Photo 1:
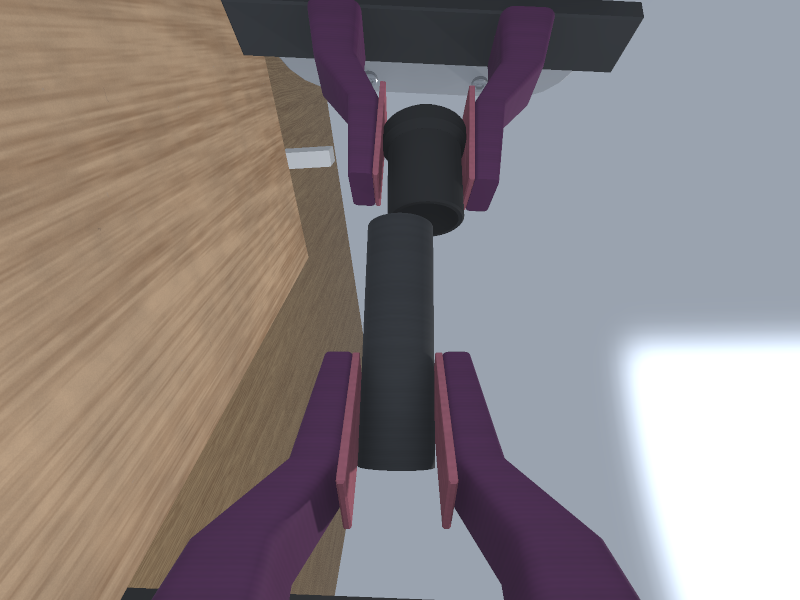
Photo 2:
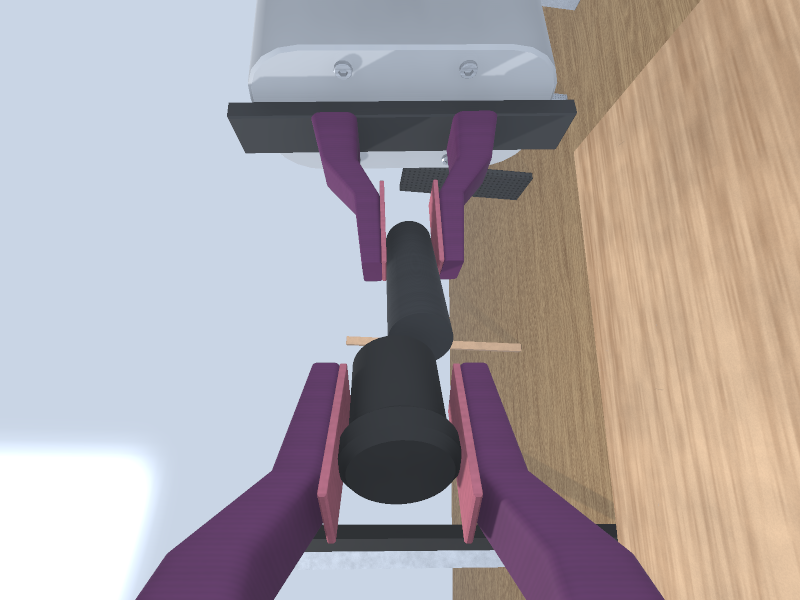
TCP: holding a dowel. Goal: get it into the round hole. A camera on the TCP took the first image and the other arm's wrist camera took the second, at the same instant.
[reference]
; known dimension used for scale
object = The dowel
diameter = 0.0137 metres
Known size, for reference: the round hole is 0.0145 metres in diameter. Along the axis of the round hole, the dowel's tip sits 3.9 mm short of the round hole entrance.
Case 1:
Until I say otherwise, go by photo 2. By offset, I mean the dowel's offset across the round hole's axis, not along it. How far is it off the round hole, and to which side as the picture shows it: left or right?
5.9 mm to the right

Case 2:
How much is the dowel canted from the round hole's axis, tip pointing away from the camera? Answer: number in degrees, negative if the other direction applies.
-0.5

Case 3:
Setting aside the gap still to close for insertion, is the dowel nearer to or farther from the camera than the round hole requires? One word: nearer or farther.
nearer

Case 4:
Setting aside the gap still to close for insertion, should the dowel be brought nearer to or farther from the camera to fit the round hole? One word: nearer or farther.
farther

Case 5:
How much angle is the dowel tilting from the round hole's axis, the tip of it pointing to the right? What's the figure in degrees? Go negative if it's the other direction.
-0.8
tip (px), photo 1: (400,228)
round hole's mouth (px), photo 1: (425,220)
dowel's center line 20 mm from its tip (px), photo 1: (398,321)
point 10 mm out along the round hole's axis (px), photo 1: (426,262)
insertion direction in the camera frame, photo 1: [0.00, -0.95, 0.30]
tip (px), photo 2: (420,339)
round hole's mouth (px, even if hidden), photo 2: (394,366)
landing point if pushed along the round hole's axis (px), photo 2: (422,352)
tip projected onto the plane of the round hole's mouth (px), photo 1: (400,212)

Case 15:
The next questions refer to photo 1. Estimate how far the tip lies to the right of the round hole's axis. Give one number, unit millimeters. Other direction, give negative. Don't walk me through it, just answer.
-5.4
